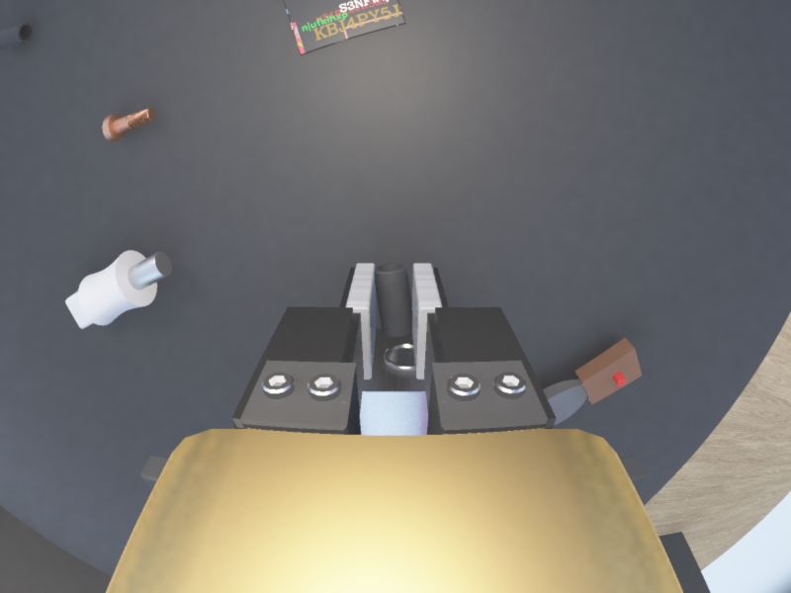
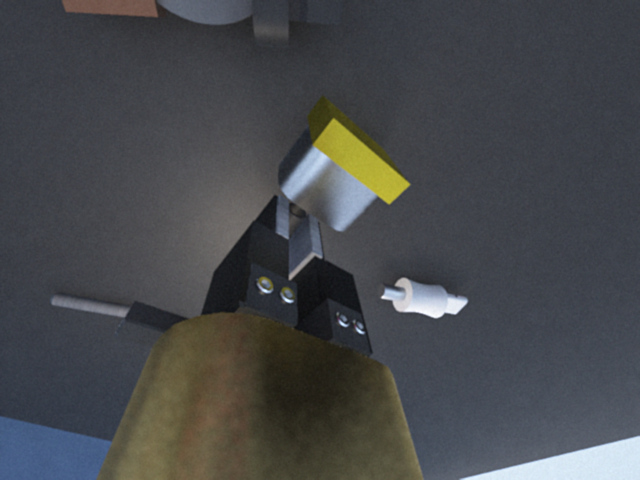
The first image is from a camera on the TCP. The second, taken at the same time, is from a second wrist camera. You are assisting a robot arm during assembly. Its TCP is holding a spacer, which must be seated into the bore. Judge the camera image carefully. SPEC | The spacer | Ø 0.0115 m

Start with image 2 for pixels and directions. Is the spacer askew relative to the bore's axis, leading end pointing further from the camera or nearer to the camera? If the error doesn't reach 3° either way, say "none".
Nearer

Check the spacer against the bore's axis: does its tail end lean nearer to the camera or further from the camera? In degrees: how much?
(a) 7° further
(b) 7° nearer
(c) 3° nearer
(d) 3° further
a

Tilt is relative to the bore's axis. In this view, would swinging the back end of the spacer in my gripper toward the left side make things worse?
No

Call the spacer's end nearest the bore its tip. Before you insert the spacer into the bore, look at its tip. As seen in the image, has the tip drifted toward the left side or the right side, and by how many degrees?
The left side, 5 degrees

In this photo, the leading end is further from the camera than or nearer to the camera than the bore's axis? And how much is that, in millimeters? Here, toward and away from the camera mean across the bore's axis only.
1.7 mm further
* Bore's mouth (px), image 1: [406, 354]
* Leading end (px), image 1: [397, 329]
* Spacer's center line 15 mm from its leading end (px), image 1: [392, 290]
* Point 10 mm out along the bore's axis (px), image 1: [406, 331]
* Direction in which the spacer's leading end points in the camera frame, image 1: [0.12, 0.93, 0.36]
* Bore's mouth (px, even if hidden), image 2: [304, 193]
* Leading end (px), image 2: [297, 210]
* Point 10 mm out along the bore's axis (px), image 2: [292, 207]
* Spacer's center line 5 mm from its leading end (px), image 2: [292, 216]
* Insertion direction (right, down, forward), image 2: [0.63, -0.65, -0.44]
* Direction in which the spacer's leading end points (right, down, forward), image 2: [0.54, -0.64, -0.55]
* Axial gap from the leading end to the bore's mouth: 10.5 mm
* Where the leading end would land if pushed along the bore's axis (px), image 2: [309, 196]
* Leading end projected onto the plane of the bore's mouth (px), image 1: [397, 353]
